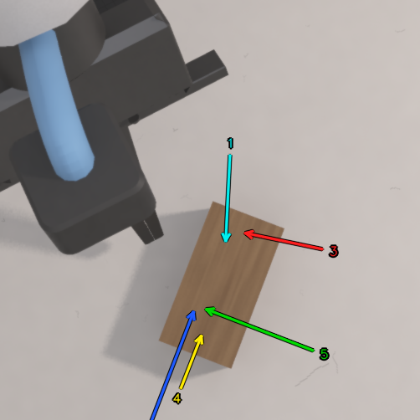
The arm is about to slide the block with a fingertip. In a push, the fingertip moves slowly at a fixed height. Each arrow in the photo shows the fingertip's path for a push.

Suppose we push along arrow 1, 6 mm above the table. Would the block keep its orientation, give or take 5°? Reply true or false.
true
